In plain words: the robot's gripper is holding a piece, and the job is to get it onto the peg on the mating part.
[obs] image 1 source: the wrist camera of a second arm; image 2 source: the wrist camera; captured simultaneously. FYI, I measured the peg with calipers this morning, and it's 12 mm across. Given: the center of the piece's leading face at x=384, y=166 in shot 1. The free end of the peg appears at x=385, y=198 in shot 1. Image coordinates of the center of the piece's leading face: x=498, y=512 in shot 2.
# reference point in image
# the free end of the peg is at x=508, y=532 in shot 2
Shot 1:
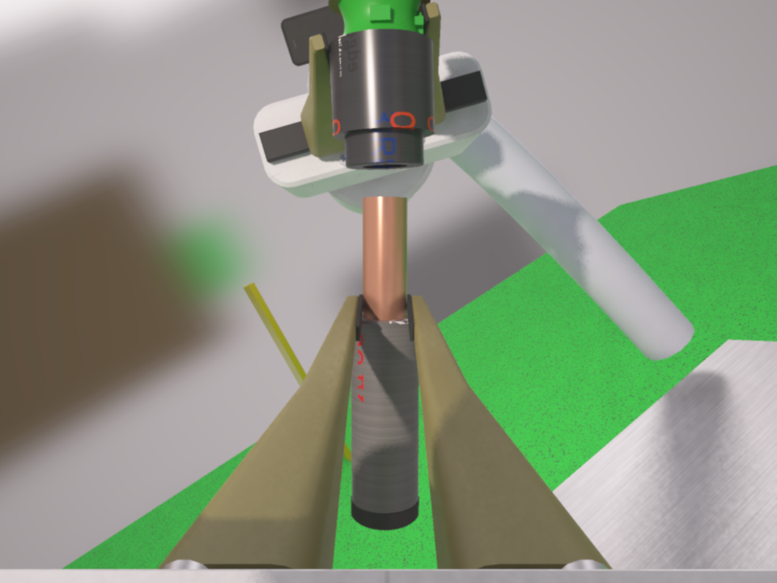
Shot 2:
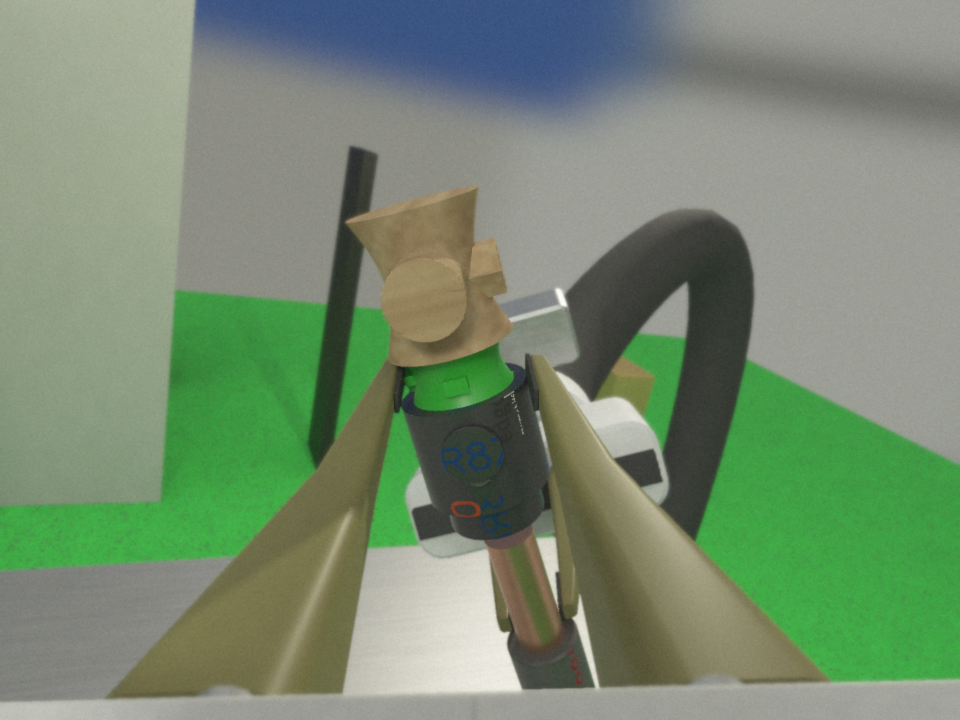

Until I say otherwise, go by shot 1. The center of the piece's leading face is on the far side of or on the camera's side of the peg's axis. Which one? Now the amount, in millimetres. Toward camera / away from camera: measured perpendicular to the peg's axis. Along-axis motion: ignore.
4.5 mm to the far side

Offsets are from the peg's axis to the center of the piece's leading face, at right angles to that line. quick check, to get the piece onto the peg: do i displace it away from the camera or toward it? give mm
toward the camera, 4.5 mm

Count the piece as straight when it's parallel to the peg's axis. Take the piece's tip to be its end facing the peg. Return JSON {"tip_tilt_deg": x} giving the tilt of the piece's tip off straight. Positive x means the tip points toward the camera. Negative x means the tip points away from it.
{"tip_tilt_deg": -3}

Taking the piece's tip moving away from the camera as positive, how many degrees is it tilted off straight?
3°

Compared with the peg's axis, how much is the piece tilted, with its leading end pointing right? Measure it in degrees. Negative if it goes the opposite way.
+2

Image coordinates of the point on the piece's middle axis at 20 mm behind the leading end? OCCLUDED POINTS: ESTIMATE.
x=382, y=90

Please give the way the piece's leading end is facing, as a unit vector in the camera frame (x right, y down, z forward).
[0.03, 0.99, 0.14]

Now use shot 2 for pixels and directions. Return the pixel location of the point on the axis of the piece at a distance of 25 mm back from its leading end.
x=470, y=414

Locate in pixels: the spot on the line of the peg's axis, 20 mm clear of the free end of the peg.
x=484, y=461

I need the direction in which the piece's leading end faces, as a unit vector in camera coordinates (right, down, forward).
[0.25, 0.92, 0.30]

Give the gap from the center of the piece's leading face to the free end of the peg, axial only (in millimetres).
8.9

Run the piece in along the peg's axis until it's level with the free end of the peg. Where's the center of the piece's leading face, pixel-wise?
x=508, y=544

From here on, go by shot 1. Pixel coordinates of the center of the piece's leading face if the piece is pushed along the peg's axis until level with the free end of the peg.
x=384, y=199

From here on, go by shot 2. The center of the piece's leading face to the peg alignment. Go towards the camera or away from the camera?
Away

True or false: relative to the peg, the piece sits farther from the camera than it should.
False
